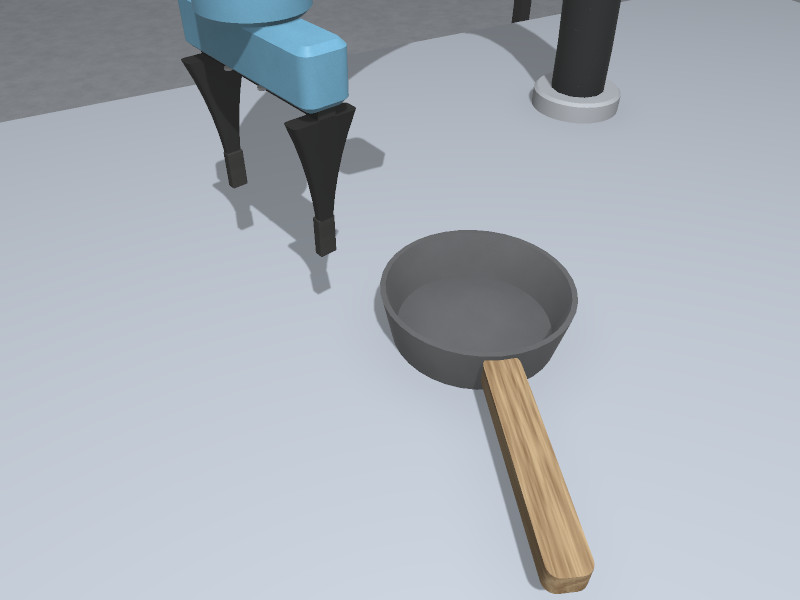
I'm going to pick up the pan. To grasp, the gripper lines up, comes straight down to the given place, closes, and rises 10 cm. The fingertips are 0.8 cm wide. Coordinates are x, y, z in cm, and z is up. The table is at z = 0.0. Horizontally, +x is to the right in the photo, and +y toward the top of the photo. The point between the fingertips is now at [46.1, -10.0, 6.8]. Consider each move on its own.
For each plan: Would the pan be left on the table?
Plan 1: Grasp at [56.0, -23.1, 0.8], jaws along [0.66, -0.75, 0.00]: Yes
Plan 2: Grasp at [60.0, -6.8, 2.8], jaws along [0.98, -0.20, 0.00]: Yes
